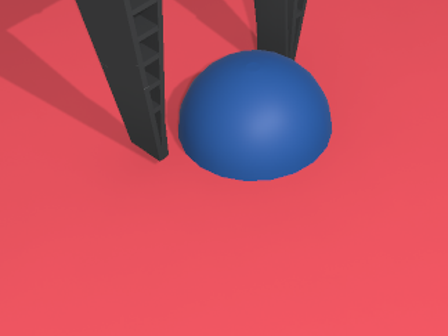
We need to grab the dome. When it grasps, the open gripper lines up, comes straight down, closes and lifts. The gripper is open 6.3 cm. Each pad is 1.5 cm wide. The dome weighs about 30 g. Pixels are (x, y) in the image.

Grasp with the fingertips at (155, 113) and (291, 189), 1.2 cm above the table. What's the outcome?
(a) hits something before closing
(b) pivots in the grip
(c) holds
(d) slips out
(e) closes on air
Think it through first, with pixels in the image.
Way in: clear.
The fingers overlap it by 1.0 cm from their tips.
They meet a corner or a slope.
That's too steep for friction to hold.
Answer: d
